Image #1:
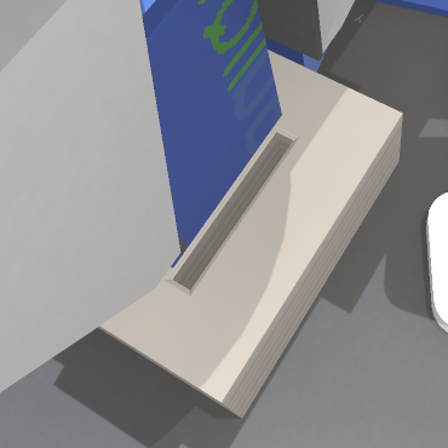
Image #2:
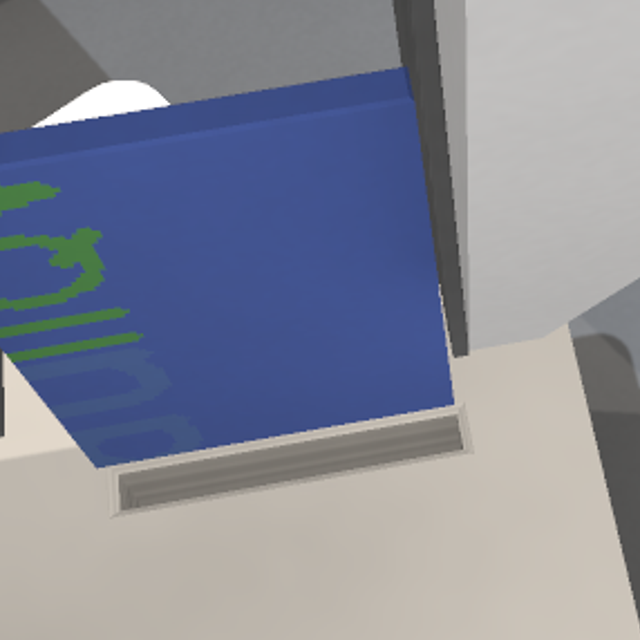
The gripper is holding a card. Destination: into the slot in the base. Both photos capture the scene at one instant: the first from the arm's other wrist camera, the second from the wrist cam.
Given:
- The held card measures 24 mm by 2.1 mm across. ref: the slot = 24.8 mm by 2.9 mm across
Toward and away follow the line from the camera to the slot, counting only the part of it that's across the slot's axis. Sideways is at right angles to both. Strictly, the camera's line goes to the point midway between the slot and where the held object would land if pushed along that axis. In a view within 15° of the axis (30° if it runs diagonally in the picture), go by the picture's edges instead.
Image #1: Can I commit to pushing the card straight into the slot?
Yes. It's lined up and straight, so slide it straight in.
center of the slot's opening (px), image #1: [234, 205]
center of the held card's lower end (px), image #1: [223, 184]
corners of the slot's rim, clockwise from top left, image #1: [275, 129], [293, 138], [189, 288], [170, 278]
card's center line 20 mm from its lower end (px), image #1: [185, 97]
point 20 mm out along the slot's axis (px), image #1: [202, 129]
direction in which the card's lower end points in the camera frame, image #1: [0.03, 0.44, 0.90]
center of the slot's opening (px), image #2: [289, 458]
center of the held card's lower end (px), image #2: [275, 423]
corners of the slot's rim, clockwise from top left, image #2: [115, 471], [456, 410], [463, 445], [117, 507]
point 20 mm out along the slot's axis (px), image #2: [229, 321]
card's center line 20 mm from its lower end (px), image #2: [207, 266]
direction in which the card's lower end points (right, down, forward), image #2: [0.03, 0.44, 0.90]
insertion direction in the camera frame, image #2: [0.03, 0.44, 0.90]
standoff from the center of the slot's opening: 6.3 mm
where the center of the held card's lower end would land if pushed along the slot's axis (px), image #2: [291, 460]
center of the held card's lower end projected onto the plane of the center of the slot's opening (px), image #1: [232, 205]

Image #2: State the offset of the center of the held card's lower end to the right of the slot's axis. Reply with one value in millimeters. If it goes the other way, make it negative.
+0.1

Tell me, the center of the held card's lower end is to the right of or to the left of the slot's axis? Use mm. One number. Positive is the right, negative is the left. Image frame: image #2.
+0.1
